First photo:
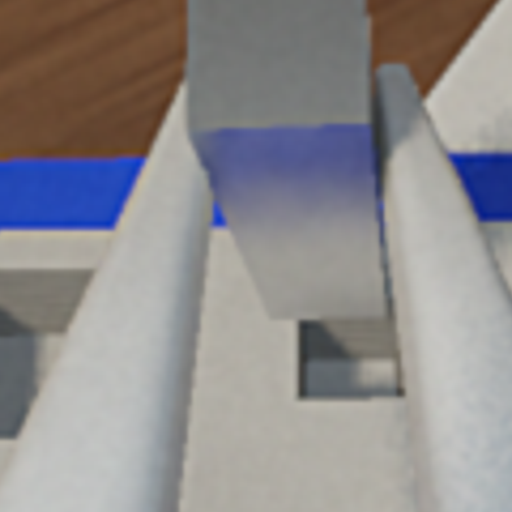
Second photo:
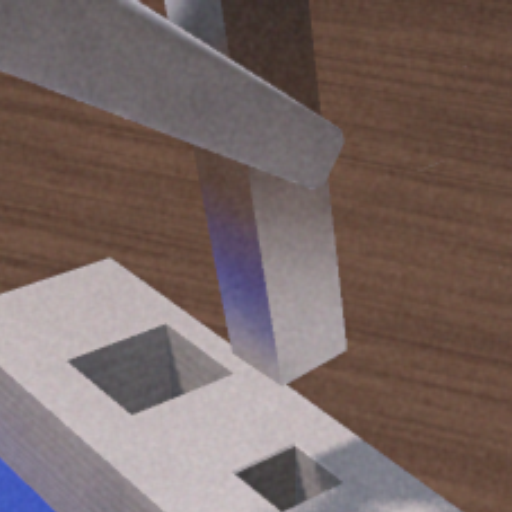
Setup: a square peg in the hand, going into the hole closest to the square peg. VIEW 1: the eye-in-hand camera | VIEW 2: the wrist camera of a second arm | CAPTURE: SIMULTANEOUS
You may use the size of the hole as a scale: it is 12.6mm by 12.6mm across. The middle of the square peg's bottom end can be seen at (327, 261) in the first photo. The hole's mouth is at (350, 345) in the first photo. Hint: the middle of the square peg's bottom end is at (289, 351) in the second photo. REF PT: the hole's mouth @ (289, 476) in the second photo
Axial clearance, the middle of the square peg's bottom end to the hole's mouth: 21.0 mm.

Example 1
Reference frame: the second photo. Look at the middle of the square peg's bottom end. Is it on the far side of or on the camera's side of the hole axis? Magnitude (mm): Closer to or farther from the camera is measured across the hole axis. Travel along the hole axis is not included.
3.1 mm to the far side
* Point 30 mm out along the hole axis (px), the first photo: (349, 243)
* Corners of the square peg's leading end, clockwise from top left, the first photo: (269, 208), (382, 204), (387, 316), (269, 320)
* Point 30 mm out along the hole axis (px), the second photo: (288, 307)
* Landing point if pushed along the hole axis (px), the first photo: (330, 330)
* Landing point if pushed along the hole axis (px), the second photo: (289, 464)
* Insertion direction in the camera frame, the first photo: [0.04, 0.52, 0.85]
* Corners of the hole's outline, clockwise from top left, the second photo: (234, 471), (295, 444), (343, 480), (282, 510)

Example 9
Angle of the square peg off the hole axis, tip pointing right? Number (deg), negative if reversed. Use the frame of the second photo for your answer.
7

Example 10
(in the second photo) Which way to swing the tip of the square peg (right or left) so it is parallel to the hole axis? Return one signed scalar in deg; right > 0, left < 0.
-7
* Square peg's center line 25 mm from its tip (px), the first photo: (308, 183)

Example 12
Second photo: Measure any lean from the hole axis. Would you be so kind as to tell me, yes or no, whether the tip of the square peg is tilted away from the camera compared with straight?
Yes

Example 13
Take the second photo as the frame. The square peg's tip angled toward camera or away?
away

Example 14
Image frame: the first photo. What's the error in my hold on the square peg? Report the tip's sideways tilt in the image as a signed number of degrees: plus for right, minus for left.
3°

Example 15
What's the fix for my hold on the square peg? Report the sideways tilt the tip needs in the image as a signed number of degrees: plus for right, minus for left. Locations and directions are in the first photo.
-3°
